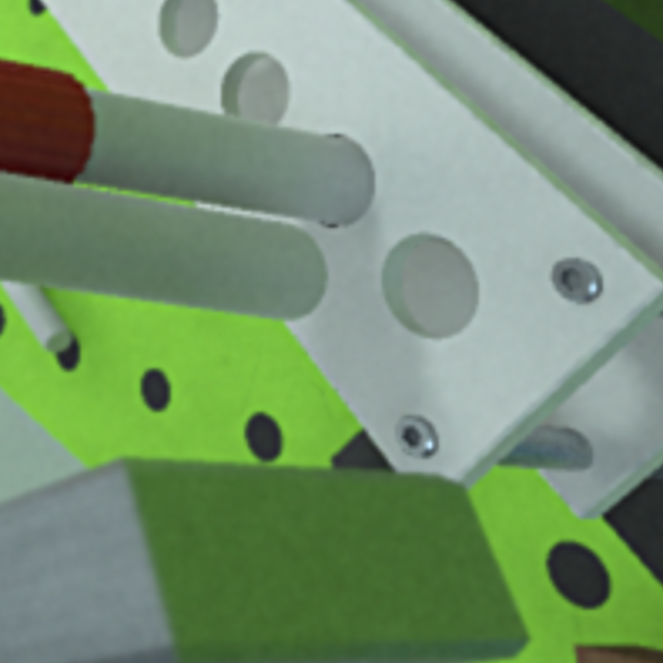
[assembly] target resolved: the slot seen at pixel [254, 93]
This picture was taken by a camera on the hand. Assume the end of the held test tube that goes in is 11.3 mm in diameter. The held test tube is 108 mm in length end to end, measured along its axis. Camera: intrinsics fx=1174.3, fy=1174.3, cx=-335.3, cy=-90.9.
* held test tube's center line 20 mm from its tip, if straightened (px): [160, 253]
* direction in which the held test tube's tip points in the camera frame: [0.92, 0.22, 0.33]
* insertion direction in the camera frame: [0.92, 0.21, 0.33]
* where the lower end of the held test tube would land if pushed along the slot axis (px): [372, 283]
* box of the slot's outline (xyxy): [220, 51, 289, 135]

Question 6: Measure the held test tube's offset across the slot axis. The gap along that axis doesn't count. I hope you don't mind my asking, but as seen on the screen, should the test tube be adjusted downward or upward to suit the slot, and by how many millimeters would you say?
Upward, 22.0 mm

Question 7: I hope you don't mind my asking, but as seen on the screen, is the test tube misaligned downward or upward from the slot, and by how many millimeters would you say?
Downward, 22.0 mm
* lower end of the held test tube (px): [290, 272]
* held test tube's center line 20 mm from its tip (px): [159, 251]
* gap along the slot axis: 13.7 mm
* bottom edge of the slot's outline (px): [249, 135]

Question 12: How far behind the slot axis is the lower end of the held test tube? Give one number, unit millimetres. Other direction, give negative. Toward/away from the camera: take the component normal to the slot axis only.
-20.7

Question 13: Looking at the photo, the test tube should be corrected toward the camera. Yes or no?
No
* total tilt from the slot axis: 1 deg
